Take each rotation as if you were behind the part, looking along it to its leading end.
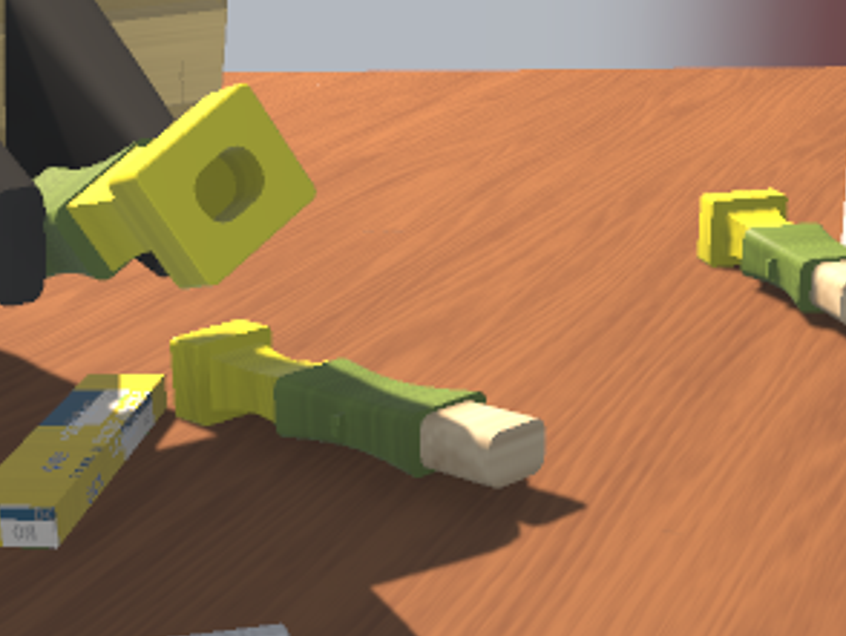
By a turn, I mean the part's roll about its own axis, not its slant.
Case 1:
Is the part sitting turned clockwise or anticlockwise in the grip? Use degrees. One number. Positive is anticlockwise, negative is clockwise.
-28
